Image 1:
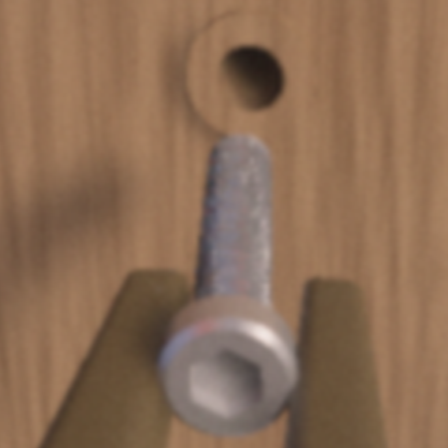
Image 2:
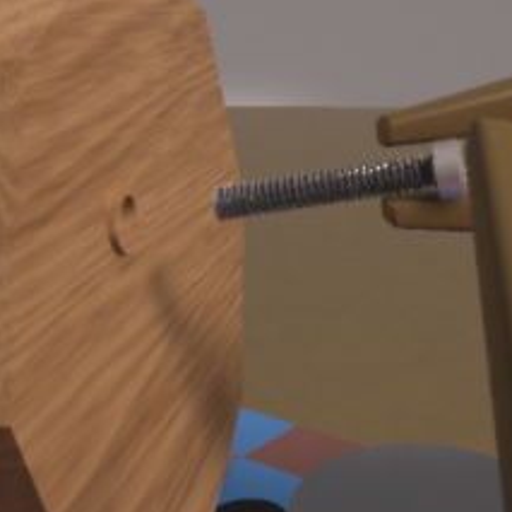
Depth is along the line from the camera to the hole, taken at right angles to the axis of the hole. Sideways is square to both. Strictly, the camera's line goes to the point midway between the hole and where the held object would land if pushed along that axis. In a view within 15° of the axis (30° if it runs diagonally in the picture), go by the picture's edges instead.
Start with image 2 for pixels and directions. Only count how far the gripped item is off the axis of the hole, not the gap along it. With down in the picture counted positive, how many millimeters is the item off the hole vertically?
-1.3 mm

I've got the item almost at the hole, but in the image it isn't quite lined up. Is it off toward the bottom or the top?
top

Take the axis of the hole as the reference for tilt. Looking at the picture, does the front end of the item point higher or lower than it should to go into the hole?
lower

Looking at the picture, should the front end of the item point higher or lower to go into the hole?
higher

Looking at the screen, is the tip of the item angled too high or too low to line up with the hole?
Too low

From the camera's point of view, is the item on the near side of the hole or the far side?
The far side.

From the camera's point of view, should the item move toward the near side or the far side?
Toward the near side.
